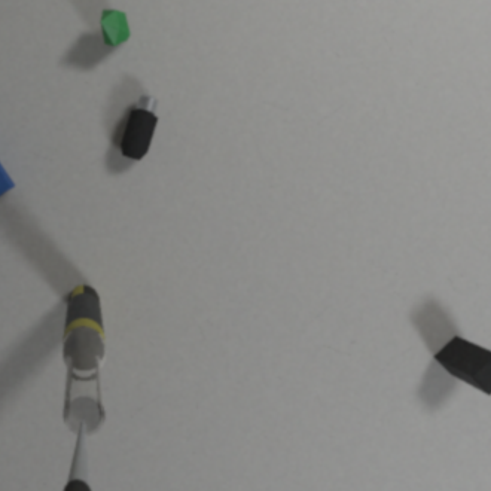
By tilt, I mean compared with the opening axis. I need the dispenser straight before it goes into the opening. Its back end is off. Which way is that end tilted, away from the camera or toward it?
Toward the camera.
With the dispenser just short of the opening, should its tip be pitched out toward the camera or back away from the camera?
Out toward the camera
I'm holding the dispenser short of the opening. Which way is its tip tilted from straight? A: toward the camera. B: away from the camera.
B
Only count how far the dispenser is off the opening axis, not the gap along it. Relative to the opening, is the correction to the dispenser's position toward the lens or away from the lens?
Toward the lens
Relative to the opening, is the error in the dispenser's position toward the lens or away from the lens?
Away from the lens
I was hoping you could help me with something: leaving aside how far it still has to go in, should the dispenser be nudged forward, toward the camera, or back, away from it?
forward
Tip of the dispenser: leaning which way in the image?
Right
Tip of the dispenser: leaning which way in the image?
Right
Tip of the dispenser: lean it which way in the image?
Left
